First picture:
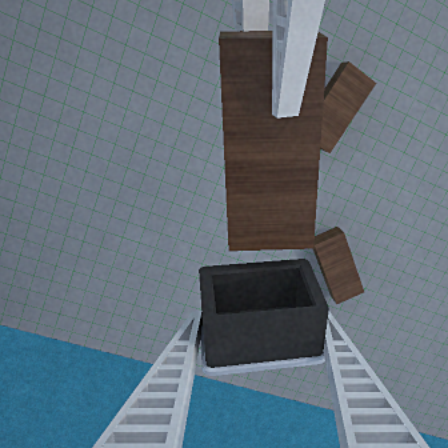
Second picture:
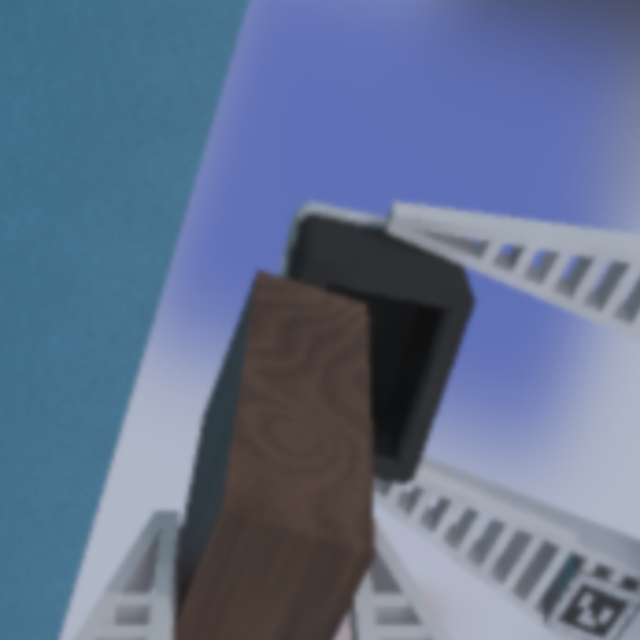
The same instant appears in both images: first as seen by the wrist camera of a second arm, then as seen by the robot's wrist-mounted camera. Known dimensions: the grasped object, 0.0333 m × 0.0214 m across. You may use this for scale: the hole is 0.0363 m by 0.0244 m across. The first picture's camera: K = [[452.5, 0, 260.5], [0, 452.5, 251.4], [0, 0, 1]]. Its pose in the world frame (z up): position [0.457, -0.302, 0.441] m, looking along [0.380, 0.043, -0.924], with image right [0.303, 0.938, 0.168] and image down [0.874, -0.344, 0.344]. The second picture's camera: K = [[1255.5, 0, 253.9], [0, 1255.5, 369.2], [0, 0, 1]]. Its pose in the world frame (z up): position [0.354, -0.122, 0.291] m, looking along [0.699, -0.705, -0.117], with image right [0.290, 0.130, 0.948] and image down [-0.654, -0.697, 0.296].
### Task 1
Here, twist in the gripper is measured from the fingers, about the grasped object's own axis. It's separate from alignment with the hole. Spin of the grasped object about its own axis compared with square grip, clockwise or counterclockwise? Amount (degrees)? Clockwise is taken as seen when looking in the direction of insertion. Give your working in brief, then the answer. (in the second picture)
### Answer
Across its tip, its midline runs from (229, 343) to (335, 378)
Square in the fingers, that would run from (226, 359) to (338, 363)
So it's rolled about 19° clockwise
=> clockwise, 19 degrees
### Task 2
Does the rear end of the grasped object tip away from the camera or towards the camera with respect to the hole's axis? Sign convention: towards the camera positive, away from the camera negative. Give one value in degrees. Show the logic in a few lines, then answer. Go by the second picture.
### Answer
Tip at (282, 361)
50 mm back along its center line: (268, 515)
If it were straight, that would be at (286, 516)
The difference has a component of 1.8 px towards the camera
At about 5.27 px/mm, that's 1.8 / 5.27 = 0.3 mm
Its rear end leans asin(0.3 / 50) = 0° that way
=> 0
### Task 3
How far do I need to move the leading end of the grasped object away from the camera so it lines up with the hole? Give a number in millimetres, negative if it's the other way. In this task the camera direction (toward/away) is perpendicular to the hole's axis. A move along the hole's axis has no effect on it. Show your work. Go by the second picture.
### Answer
The second picture: tip at (282, 361), hole at (361, 377)
The first picture: tip at (269, 236), hole at (260, 288)
Let g be the gap along the axis, d the offset away from the second picture's camera, and s the offset to the right in the second picture
s ≈ -15.2 mm
In the second picture it looks -5.0 mm out along the axis: 0.5 g + 0.87 d + 0.05 s = -5.0
In the first picture it looks 21.1 mm out along the axis: 0.78 g - 0.3 d - 0.55 s = 21.1
Solving: g = 11.8 mm, d = -11.7 mm
=> 11.7
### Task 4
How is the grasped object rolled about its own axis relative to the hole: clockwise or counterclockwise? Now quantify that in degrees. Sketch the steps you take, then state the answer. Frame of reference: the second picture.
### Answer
Across its tip, its midline runs from (229, 343) to (335, 378)
Matched to the hole, that would run from (227, 348) to (337, 373)
So it's rolled about 6° clockwise
=> clockwise, 6 degrees
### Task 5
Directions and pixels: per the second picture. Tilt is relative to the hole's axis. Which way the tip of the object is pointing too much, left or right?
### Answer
It points too much to the right.
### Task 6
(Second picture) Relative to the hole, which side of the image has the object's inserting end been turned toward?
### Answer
Right
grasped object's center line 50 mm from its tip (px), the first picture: (270, 113)
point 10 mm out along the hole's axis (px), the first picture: (261, 267)
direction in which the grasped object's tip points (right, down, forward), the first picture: [0.00, 0.85, 0.52]
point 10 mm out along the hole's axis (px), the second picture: (365, 402)
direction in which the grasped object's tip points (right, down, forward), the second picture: [0.06, -0.49, 0.87]
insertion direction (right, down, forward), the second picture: [0.01, -0.49, 0.87]
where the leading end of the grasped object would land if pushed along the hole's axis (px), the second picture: (281, 332)
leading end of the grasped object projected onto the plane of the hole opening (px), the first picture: (268, 260)
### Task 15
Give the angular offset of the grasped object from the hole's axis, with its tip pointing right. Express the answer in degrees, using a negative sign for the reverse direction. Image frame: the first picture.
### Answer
1
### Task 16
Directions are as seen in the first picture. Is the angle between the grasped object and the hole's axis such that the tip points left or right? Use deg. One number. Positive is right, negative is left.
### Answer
1
